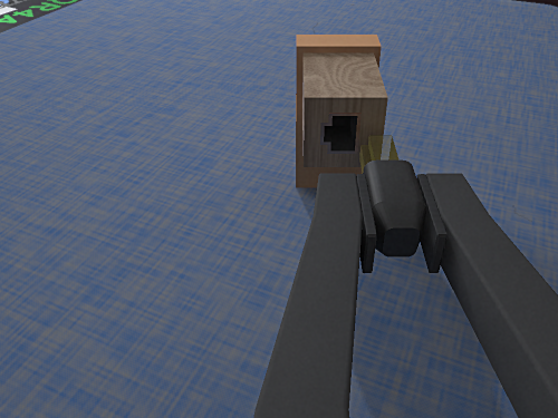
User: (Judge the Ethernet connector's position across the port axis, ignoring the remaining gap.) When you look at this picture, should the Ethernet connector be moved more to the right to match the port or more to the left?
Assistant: left
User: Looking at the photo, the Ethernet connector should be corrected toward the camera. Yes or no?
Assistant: Yes
